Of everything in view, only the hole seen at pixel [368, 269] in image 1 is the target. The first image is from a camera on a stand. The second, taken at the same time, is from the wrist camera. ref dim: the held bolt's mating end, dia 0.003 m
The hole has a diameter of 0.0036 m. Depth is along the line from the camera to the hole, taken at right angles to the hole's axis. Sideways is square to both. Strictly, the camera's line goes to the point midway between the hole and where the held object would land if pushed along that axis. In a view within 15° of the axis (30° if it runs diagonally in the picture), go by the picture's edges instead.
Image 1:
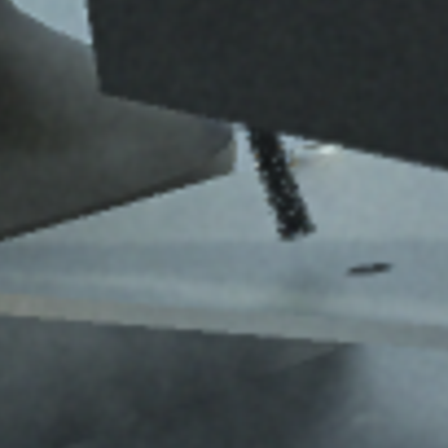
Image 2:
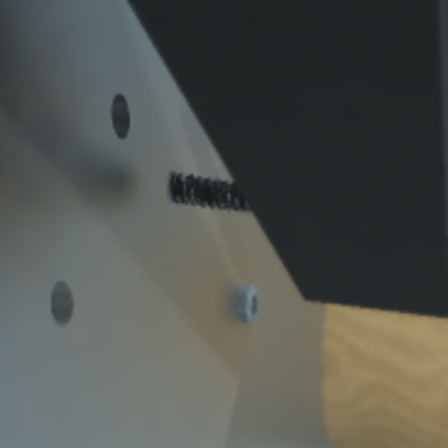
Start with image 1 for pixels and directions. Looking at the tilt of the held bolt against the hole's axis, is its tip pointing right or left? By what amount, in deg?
11.4 degrees right
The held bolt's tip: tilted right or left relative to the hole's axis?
right
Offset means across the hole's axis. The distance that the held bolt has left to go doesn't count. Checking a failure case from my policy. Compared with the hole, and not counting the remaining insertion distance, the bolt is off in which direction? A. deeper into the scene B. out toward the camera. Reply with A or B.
A
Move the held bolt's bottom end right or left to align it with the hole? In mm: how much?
5 mm right
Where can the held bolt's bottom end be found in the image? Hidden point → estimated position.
(298, 236)
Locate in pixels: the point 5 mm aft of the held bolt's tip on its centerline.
(276, 174)
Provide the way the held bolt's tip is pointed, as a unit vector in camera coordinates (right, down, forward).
[0.31, 0.92, 0.24]
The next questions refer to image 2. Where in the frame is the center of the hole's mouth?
(120, 116)
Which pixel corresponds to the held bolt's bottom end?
(170, 186)
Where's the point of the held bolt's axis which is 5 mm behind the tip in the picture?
(224, 195)
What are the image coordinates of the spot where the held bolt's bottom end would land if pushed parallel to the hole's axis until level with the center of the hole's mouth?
(148, 184)
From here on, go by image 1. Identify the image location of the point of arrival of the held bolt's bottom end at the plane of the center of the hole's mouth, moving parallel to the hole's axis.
(302, 263)
